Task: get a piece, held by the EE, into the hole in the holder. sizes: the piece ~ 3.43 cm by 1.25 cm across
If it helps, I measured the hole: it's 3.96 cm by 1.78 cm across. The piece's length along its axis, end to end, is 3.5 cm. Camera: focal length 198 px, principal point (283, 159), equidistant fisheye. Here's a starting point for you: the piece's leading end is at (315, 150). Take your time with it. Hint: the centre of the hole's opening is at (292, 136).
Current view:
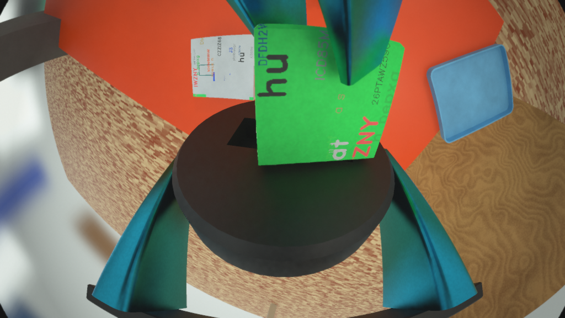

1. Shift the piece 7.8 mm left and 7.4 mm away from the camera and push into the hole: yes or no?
No. Tilt the piece's rear end 3° toward the camera, pivoting on its leading end. Twist it 18° clockwise, as seen from its rear end. Then make that move, and guide it straight in.
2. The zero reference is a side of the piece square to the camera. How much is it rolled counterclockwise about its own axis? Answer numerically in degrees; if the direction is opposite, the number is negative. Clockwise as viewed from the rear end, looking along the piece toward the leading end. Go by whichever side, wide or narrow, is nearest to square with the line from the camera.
21
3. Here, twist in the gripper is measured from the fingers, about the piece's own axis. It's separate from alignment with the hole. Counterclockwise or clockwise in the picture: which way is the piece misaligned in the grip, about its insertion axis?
clockwise
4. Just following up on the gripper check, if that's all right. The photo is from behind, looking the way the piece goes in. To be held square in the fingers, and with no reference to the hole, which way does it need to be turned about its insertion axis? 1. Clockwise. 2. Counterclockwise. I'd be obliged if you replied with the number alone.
2
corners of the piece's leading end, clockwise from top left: (260, 143), (355, 139), (368, 158), (262, 165)
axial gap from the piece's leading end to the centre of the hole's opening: 0.9 mm
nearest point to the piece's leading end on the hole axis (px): (292, 134)
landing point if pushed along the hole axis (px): (314, 153)
